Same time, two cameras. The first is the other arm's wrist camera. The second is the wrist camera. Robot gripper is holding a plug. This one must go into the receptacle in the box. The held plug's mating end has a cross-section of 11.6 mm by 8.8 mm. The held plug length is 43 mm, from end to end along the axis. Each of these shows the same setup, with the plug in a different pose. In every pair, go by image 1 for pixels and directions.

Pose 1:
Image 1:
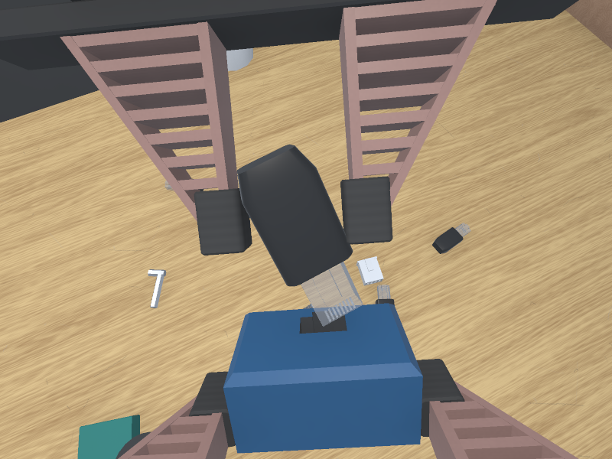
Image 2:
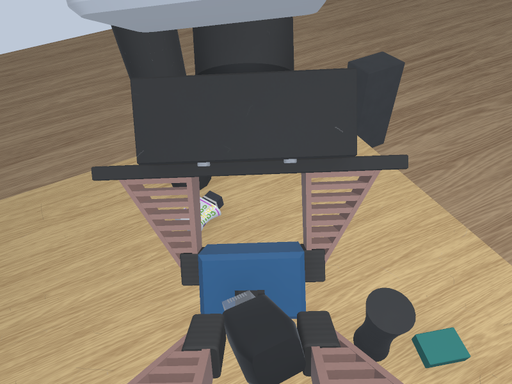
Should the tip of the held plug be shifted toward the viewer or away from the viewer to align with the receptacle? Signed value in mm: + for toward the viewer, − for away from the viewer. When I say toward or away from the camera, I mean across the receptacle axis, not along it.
+0.2
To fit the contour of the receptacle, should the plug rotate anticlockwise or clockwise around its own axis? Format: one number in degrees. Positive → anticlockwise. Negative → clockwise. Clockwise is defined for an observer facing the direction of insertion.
-14
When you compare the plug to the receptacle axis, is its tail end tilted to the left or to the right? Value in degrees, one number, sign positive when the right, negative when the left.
-19
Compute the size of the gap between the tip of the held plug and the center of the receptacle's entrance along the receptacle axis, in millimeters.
3.9 mm

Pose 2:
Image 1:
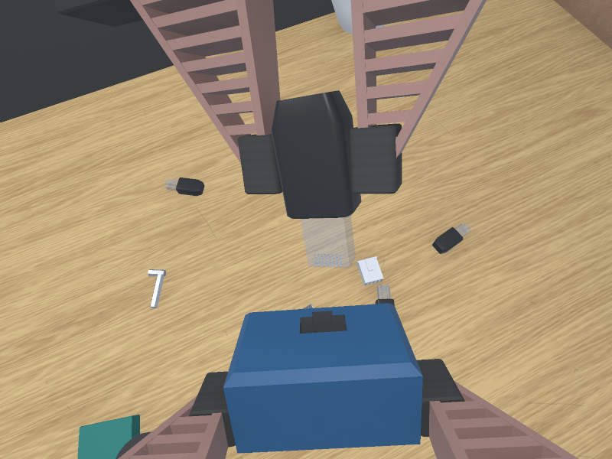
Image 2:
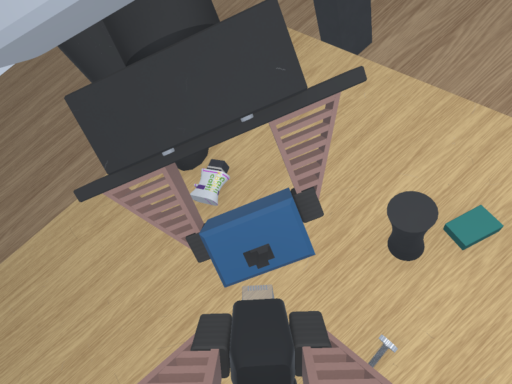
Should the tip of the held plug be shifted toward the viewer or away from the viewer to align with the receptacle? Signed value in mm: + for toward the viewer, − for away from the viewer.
+8.8
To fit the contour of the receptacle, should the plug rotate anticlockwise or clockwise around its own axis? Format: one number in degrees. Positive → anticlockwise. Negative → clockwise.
+20
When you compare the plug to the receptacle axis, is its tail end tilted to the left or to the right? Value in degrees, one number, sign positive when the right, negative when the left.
-4
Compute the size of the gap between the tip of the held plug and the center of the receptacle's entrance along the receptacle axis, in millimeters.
13.6 mm

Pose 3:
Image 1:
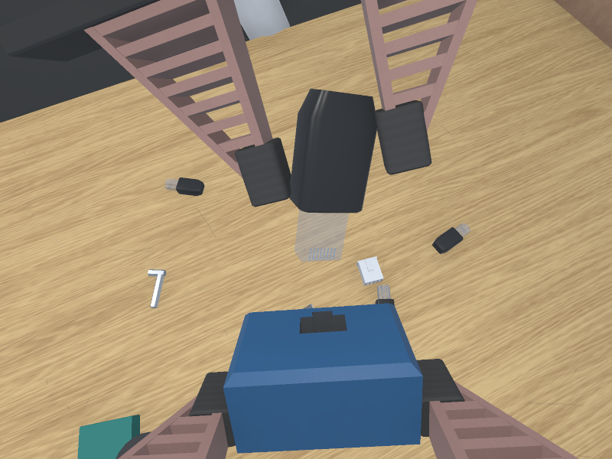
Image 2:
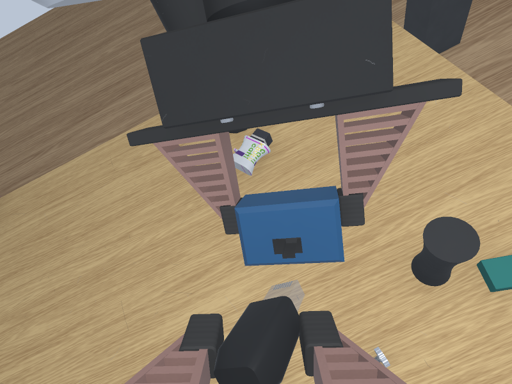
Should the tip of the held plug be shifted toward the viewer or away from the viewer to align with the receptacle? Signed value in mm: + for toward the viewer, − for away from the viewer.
+11.6
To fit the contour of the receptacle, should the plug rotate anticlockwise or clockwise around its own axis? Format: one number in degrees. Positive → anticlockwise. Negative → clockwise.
-19
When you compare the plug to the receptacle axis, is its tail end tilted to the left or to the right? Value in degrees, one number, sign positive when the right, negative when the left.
+12
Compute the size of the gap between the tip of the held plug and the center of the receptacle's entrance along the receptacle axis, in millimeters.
14.4 mm
